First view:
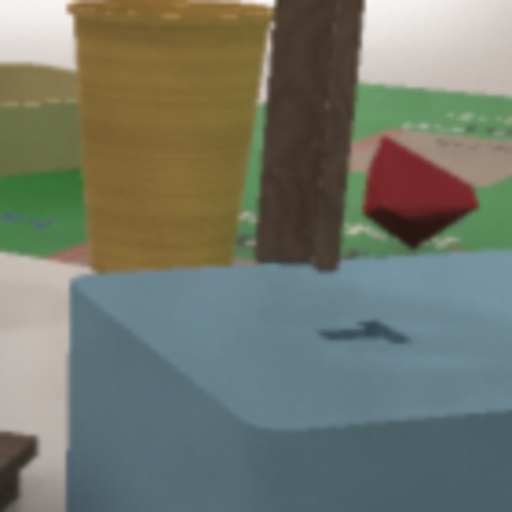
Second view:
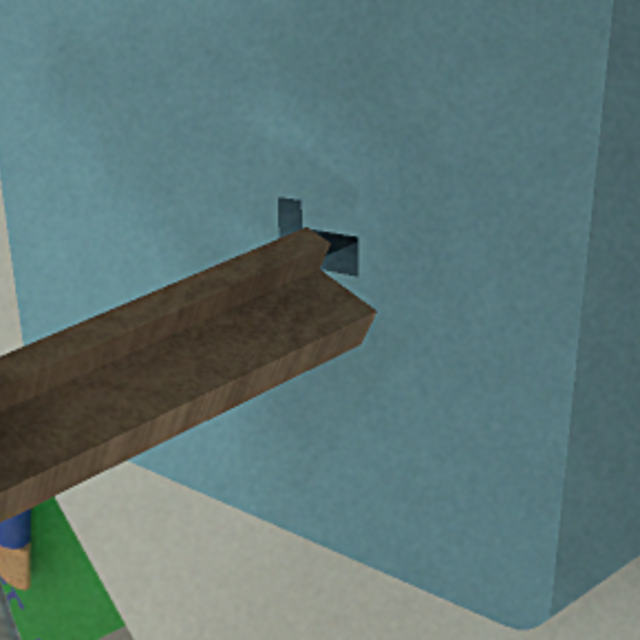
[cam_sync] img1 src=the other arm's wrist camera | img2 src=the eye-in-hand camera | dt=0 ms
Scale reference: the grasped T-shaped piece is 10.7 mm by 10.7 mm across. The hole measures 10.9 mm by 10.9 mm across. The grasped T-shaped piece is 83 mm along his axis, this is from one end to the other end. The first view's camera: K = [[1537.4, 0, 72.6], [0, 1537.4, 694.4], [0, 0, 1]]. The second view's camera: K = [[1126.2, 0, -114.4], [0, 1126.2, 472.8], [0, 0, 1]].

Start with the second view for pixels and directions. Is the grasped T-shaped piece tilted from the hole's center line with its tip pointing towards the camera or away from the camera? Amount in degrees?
0°
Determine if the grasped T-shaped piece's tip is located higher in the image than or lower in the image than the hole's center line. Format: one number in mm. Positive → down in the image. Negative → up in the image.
5.2
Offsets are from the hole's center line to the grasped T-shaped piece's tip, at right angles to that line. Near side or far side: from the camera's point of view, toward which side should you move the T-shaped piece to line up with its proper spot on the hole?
Far side
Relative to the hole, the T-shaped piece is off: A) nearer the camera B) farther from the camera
A
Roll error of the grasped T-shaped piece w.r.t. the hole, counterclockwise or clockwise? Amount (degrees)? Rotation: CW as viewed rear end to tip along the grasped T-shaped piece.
clockwise, 25°
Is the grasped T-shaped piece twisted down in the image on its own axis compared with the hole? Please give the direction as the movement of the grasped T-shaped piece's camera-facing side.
yes
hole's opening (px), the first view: [359, 333]
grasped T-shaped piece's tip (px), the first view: [295, 262]
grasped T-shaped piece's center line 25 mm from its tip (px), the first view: [313, 55]
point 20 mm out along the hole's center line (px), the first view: [376, 180]
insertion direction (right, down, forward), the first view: [-0.02, 0.88, 0.48]
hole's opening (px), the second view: [317, 249]
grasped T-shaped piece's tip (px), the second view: [332, 295]
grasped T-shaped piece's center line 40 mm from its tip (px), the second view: [23, 439]
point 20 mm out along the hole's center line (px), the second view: [187, 306]
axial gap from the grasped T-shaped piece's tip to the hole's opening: 10.1 mm
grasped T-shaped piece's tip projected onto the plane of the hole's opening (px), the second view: [398, 265]
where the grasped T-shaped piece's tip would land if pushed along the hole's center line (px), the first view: [288, 338]
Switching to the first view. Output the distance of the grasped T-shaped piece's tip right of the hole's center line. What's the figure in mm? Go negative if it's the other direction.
-9.3
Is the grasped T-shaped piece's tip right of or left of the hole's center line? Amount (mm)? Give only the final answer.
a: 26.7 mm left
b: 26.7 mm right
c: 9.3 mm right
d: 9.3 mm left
d
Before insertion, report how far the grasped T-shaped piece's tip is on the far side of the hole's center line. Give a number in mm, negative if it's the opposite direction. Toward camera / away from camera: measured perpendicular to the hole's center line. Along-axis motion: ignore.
-4.7
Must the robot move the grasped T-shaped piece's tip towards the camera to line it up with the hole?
no
